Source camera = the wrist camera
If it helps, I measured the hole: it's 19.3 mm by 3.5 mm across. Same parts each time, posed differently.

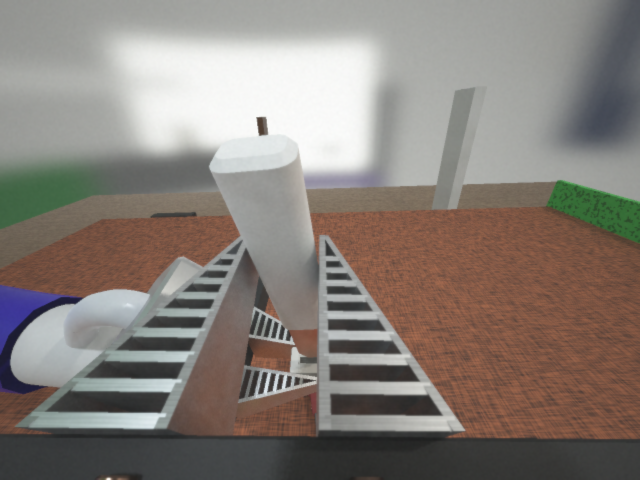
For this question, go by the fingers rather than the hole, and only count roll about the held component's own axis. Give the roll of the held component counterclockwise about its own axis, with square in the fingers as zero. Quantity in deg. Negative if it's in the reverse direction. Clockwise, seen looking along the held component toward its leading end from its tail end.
0
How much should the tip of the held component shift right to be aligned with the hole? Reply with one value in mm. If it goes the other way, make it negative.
0.0
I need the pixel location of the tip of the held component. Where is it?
(316, 356)
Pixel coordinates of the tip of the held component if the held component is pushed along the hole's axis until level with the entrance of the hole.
(316, 359)
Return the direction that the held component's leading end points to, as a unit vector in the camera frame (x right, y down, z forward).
[0.10, 0.70, 0.71]
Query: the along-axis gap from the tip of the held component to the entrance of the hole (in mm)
4.7

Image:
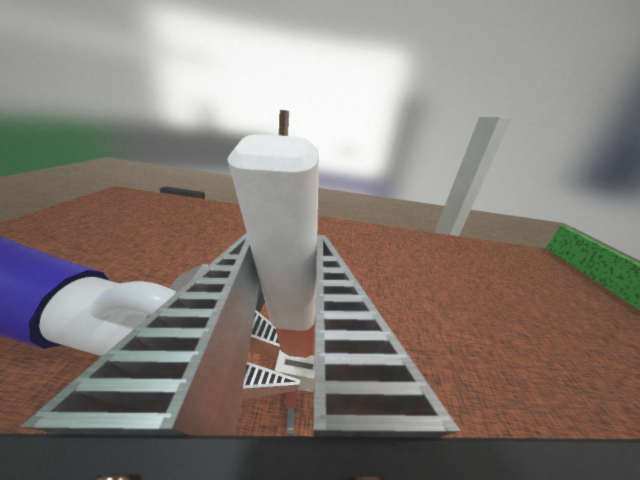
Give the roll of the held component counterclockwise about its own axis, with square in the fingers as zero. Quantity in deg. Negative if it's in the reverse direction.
-4
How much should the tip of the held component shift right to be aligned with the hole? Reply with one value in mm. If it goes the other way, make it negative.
+1.8
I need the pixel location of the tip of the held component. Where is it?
(297, 356)
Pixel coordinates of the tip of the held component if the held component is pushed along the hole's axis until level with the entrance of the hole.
(294, 371)
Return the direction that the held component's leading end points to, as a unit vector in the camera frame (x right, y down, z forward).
[-0.02, 0.70, 0.71]
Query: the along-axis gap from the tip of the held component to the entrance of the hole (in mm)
29.4

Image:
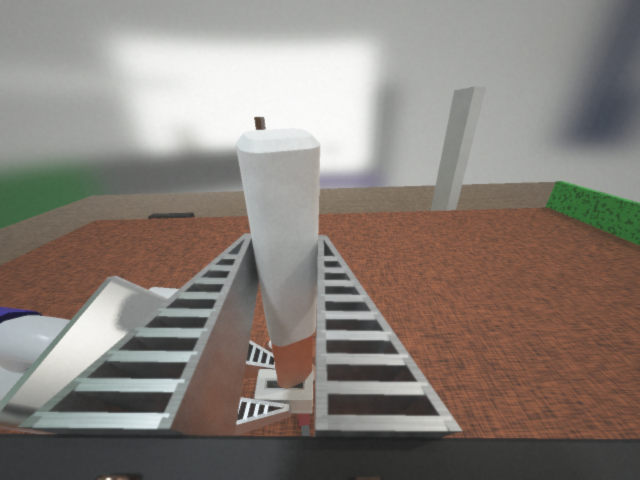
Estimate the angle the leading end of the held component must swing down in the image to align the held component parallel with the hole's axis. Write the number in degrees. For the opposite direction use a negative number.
-10
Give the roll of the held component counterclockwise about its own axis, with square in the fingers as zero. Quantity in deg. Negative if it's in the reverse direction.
+24
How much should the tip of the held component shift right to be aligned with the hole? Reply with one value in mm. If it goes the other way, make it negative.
-5.8
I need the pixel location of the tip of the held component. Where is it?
(295, 384)
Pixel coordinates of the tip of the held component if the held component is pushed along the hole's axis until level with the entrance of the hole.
(295, 384)
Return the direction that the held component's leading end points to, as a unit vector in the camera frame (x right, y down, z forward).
[-0.03, 0.81, 0.58]
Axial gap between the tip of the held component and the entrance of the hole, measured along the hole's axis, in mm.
Can't tell exactly from nearly end-on: roughly 0 to 10 mm. A side view would help.

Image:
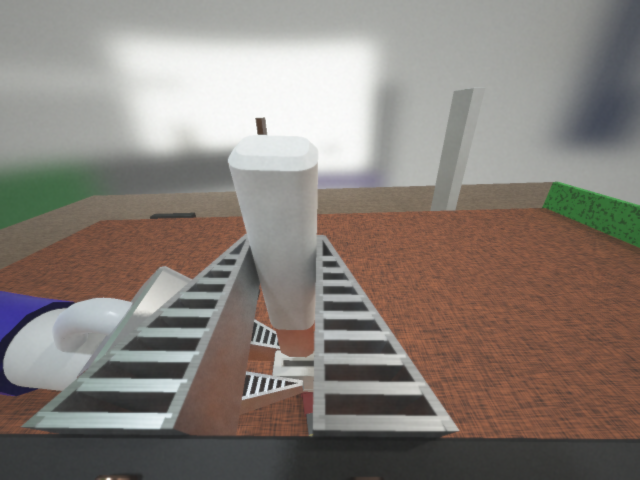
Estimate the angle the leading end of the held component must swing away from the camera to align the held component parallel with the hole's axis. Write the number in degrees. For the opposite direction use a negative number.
0
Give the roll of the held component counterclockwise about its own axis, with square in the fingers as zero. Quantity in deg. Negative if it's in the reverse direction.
0
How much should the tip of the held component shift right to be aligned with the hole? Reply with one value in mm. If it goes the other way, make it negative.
0.0
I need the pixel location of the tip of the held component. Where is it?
(297, 356)
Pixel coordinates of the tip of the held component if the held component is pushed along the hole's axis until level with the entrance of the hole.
(298, 362)
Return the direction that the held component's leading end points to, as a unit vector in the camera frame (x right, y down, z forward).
[-0.02, 0.70, 0.71]
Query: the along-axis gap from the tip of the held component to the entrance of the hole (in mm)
11.2

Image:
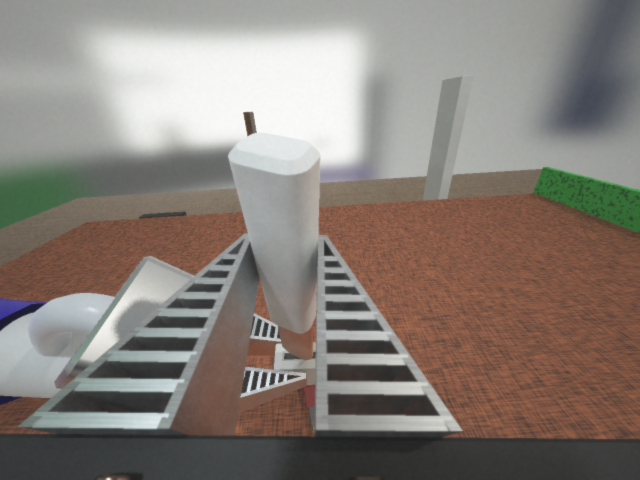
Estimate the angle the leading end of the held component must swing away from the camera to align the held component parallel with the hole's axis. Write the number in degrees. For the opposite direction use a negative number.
+1
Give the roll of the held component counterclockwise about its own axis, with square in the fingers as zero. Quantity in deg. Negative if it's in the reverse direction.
-21
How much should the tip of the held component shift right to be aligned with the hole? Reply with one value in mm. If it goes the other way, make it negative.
+1.7
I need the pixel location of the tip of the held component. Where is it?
(297, 356)
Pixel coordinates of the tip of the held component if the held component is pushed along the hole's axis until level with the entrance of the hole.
(297, 356)
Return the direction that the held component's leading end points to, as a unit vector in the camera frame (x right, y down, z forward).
[-0.02, 0.70, 0.71]
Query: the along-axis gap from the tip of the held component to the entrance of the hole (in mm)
0.2

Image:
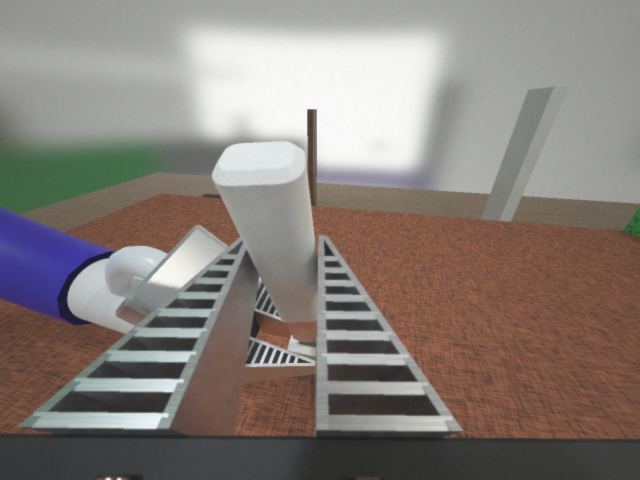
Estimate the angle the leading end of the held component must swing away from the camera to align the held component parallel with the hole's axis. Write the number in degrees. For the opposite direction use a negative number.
-4
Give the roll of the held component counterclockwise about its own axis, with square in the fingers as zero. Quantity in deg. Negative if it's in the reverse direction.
0
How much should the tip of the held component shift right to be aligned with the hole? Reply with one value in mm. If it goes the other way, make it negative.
+2.3
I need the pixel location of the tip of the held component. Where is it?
(310, 341)
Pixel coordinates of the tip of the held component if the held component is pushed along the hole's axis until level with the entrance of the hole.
(310, 342)
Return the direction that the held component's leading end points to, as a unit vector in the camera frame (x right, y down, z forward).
[0.05, 0.63, 0.78]
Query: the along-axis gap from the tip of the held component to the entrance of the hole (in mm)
2.4

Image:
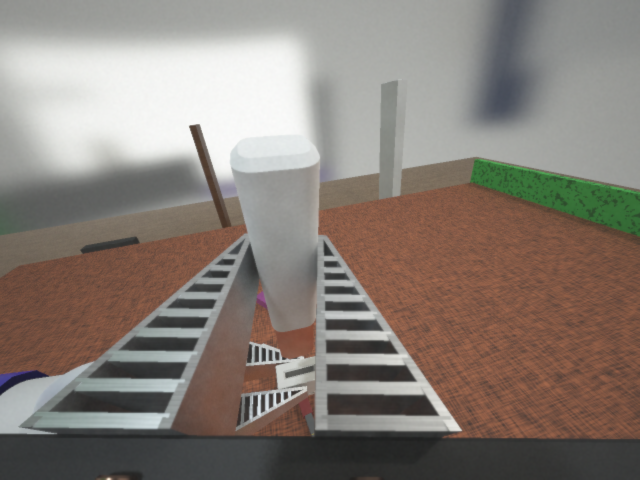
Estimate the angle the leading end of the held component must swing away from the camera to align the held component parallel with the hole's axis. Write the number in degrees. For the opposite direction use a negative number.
0
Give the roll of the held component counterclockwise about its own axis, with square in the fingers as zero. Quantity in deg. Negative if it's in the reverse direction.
+14
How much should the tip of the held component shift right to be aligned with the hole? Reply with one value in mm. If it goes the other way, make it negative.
0.0
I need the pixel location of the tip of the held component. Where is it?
(297, 356)
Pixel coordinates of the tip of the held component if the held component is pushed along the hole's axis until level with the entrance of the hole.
(299, 370)
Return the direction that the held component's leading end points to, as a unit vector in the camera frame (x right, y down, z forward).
[-0.02, 0.70, 0.71]
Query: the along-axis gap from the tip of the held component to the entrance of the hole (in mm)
26.5

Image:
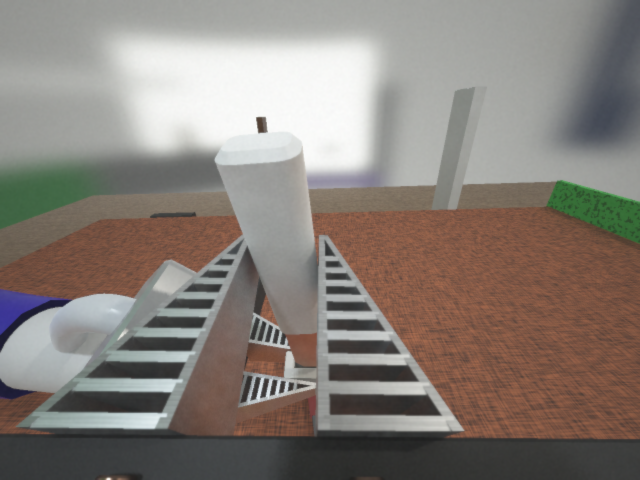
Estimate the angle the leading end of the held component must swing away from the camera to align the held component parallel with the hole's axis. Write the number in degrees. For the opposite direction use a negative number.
+3
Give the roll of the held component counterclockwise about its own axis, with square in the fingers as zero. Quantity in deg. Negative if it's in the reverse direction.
0
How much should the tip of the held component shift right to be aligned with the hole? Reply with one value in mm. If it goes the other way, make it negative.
-1.2
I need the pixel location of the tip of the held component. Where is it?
(313, 365)
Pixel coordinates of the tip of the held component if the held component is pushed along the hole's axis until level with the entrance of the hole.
(313, 367)
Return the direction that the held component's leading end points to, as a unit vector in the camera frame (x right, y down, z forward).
[0.08, 0.74, 0.67]
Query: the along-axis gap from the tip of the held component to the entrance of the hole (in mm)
3.4
